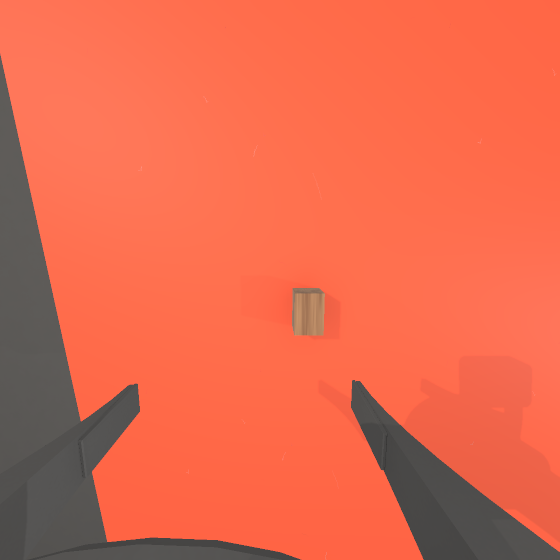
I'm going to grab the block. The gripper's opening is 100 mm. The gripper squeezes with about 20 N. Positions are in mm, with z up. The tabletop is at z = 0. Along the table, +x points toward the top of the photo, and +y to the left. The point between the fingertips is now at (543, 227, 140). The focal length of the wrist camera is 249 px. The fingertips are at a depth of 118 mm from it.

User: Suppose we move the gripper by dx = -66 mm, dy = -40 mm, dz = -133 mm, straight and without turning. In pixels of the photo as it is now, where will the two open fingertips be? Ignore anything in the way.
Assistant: (251, 377) and (347, 376)

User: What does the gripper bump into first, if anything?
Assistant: Nothing

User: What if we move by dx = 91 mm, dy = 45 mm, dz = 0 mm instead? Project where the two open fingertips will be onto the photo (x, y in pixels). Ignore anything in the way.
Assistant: (10, 195) and (253, 195)

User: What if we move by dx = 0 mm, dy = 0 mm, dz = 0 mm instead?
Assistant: (139, 397) and (351, 393)

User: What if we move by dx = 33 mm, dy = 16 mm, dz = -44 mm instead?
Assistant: (147, 305) and (307, 304)

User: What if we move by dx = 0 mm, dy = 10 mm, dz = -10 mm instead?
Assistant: (129, 385) and (325, 382)

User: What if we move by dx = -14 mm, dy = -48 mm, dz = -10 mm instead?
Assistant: (245, 408) and (434, 404)

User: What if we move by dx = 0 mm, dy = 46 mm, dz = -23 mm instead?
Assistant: (78, 373) and (258, 370)
